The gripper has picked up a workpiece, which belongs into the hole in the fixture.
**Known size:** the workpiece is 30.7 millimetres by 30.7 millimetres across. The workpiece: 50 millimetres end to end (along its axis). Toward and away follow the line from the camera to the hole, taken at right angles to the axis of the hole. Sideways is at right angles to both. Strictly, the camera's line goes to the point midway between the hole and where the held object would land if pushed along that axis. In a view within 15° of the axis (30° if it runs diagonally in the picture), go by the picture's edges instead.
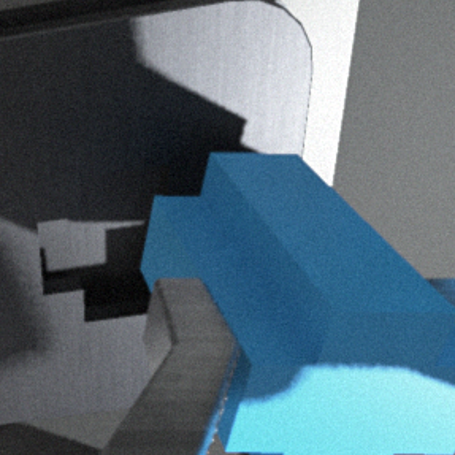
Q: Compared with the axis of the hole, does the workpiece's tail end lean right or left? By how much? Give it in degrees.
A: 0.5° left

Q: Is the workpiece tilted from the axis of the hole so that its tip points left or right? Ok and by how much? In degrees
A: 0.5° right

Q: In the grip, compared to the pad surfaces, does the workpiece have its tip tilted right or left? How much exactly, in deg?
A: 0.8° right

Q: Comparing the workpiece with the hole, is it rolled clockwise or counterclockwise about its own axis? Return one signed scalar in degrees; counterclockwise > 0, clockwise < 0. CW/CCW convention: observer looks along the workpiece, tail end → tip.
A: -9.6

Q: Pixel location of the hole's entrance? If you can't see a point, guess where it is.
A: x=124, y=248

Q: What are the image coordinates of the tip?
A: x=232, y=234

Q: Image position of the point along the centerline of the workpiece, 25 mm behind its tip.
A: x=284, y=308

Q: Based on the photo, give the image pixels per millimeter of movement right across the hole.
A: 5.4

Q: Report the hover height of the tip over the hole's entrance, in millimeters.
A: 8

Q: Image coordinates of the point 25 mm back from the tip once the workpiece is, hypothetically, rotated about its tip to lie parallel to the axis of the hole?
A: x=286, y=308

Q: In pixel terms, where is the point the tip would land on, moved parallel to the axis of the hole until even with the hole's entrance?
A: x=218, y=214
